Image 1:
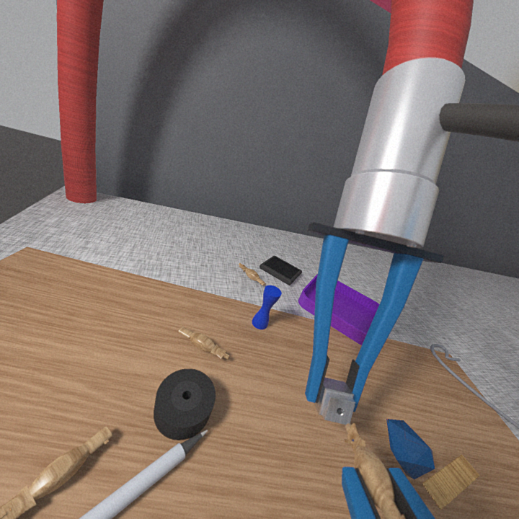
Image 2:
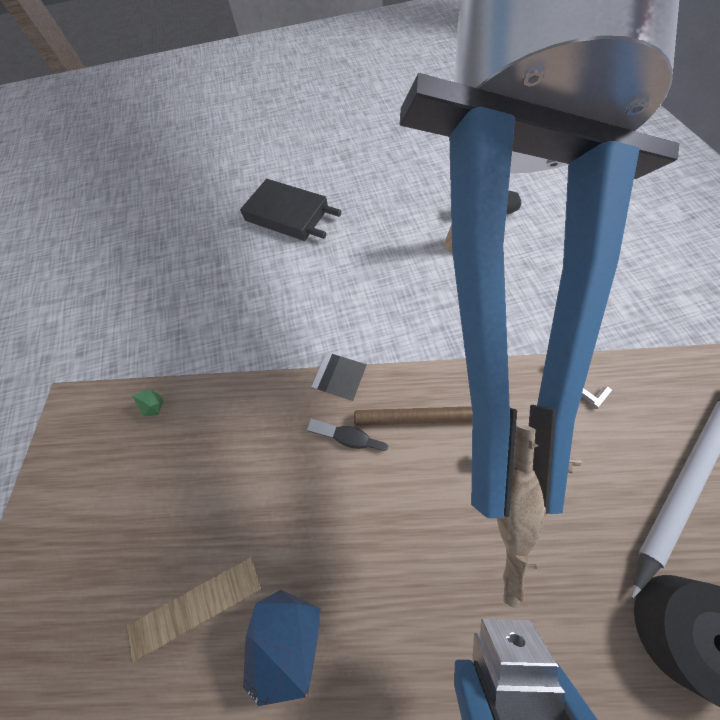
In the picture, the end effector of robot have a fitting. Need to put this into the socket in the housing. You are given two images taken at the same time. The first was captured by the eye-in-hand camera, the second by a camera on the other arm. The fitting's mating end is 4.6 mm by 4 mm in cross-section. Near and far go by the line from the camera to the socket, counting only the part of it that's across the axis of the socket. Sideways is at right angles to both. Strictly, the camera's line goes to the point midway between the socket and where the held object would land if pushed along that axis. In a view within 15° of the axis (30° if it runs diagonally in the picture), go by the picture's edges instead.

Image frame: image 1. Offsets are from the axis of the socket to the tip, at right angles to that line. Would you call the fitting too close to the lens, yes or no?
No
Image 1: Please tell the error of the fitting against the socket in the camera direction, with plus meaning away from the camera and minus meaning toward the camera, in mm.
+2.2 mm
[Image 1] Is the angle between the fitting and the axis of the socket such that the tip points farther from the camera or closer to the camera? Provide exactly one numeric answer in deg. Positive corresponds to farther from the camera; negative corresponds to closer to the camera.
-0.4
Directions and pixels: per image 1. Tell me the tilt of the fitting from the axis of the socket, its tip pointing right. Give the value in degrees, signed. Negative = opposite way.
2.3
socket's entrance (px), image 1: (340, 411)
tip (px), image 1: (348, 426)
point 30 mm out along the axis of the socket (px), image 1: (361, 449)
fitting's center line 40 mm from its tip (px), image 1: (382, 496)
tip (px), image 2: (512, 603)
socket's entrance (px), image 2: (516, 639)
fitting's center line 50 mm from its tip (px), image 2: (523, 448)
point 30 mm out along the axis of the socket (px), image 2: (523, 548)
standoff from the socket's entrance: 10.9 mm
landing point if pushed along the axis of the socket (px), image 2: (509, 635)
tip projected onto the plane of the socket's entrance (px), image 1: (341, 414)
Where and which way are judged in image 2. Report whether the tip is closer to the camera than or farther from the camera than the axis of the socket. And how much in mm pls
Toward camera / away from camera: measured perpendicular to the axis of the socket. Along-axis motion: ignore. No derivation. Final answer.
farther, 0.7 mm
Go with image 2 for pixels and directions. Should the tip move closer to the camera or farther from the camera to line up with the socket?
closer
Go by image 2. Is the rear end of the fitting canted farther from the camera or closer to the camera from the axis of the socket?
farther
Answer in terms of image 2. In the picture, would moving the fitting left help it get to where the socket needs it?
No
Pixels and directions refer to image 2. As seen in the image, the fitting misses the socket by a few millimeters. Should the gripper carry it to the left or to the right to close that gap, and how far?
To the right, 2.1 mm
